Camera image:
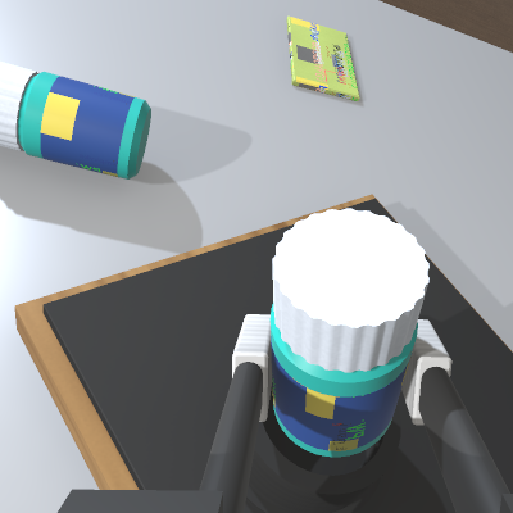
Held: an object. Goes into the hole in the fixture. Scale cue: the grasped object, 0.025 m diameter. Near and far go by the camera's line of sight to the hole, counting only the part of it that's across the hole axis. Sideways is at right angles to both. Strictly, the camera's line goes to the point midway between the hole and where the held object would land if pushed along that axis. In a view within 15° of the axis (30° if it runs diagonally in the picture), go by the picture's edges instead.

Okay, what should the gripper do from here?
Tilt the object's rear end 13.3° to the right and 8.7° away from the viewer, pivoting on its leading end. Then push it straight in.
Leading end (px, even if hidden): [333, 402]
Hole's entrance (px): [324, 409]
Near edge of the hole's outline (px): [288, 459]
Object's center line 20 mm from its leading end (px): [340, 350]
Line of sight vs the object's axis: 27.8°
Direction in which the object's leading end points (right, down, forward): [-0.08, 0.65, 0.75]
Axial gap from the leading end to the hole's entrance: 4.5 mm
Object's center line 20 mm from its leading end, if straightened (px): [369, 353]
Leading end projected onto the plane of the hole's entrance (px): [326, 412]
